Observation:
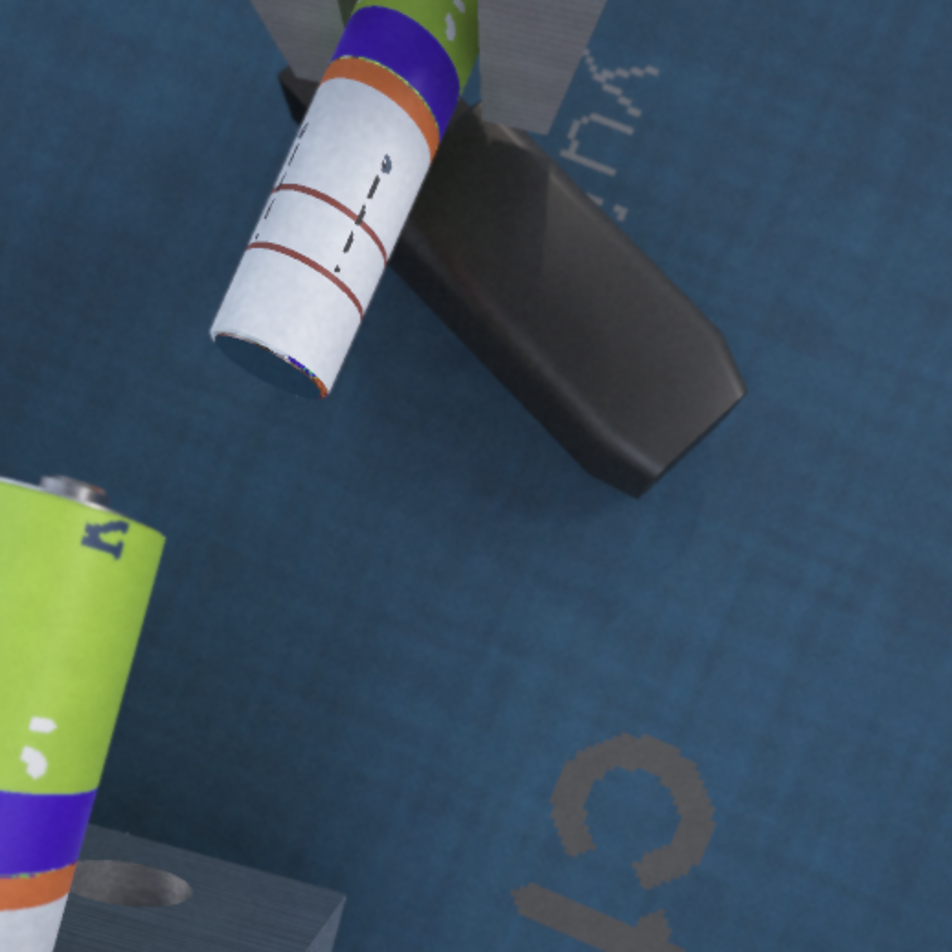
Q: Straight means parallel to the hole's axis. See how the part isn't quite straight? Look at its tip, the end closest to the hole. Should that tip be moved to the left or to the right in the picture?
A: Right

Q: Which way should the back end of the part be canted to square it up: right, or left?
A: It should be canted left.

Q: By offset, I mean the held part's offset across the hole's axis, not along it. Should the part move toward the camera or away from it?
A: away

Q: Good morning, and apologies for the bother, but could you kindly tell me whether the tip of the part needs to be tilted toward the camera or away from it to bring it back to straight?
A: Toward
